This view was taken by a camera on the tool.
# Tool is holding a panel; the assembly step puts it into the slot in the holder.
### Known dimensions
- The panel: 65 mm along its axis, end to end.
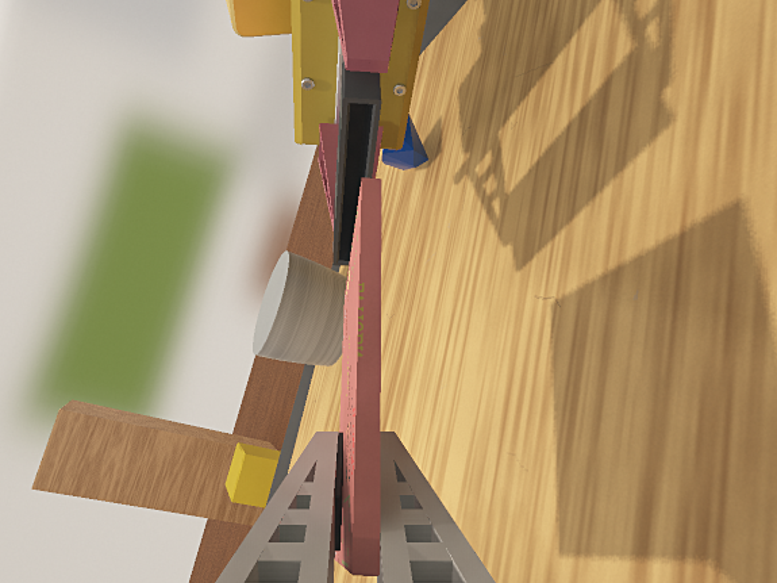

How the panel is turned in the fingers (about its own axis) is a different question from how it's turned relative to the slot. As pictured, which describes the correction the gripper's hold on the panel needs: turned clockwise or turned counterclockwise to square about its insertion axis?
It needs to be turned counterclockwise.
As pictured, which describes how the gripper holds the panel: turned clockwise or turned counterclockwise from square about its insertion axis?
It's held turned clockwise from square.
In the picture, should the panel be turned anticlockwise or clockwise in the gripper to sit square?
anticlockwise
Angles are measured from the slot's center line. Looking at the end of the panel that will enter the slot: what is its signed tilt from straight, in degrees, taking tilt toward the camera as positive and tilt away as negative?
12.2°
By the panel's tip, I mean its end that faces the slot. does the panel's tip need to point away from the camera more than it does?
yes
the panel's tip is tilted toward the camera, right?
yes
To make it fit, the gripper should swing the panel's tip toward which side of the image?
Left
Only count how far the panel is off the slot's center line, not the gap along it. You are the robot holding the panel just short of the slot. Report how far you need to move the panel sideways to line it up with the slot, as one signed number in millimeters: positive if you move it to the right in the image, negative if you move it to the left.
-1 mm
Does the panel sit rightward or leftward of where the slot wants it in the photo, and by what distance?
Rightward, 1 mm
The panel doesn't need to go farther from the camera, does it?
Yes, it does.
